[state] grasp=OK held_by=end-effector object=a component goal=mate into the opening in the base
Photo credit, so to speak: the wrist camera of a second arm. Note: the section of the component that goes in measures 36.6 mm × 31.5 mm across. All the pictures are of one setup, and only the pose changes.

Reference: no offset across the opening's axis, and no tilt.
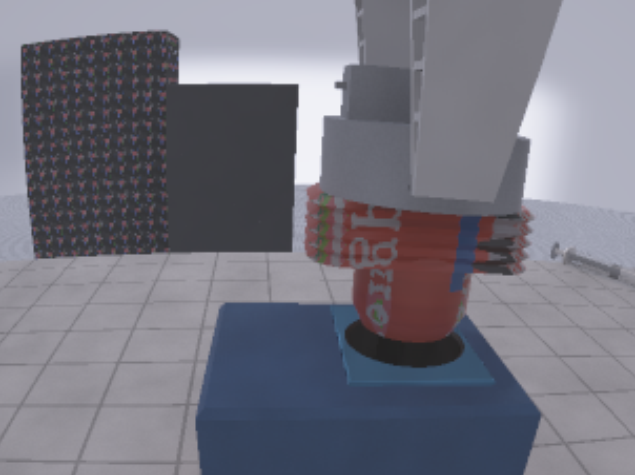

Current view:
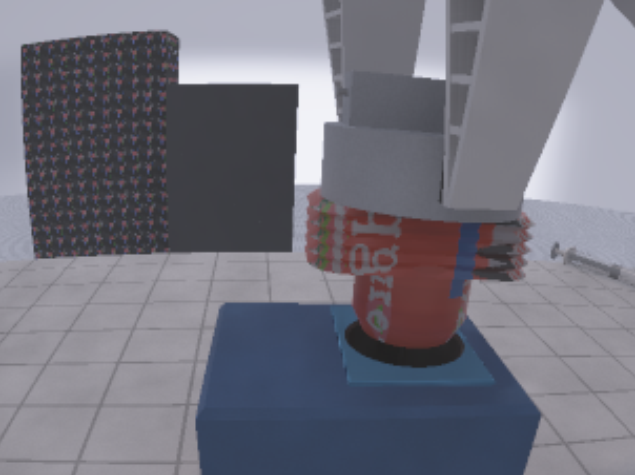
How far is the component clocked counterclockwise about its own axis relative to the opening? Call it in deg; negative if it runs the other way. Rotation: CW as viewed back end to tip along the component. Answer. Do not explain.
0
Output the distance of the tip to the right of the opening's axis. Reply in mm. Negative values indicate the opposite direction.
+0.2
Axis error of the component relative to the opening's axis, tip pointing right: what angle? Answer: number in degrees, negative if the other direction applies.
0
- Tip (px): (406, 327)
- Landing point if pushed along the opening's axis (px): (405, 338)

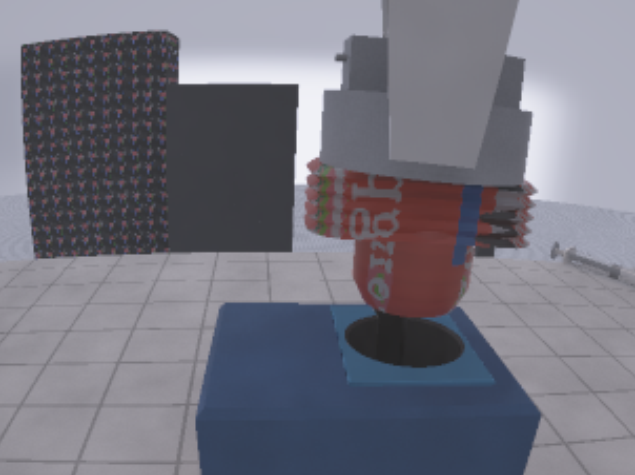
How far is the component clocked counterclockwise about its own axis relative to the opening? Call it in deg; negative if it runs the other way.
0
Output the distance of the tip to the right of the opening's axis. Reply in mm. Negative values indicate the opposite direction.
-0.3
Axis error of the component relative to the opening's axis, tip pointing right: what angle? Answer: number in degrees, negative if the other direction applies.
0
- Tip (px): (408, 299)
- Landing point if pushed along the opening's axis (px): (403, 338)

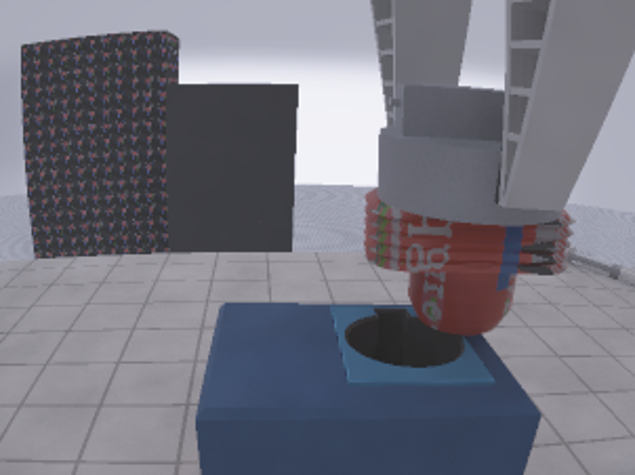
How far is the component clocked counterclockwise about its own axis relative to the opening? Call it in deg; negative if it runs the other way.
-4
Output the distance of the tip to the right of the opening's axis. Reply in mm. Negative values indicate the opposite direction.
+14.5
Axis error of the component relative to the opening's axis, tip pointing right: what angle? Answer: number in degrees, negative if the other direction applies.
+2
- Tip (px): (458, 314)
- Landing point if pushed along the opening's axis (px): (456, 324)
